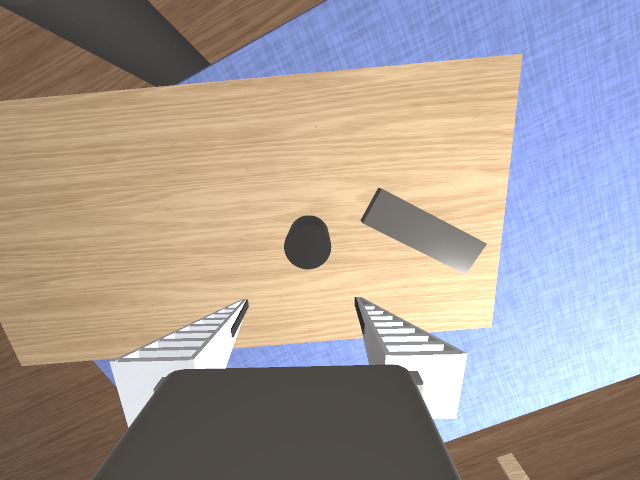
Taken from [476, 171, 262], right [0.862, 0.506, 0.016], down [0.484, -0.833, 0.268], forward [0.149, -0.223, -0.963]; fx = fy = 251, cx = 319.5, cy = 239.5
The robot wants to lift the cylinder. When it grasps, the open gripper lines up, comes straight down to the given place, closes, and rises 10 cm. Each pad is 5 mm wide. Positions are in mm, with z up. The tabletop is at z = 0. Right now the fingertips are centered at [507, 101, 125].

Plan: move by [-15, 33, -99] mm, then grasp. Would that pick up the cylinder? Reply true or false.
false

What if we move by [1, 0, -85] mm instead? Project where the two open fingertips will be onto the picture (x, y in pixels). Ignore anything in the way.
[273, 256] and [341, 255]

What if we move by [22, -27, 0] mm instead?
[260, 351] and [360, 349]

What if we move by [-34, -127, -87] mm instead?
[185, 341] and [247, 340]

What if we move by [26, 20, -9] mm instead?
[302, 289] and [403, 287]

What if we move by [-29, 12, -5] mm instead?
[216, 261] and [323, 259]

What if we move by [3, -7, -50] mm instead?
[264, 278] and [343, 277]

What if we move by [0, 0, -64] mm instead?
[268, 264] and [343, 262]

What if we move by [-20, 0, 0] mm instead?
[217, 287] and [325, 285]
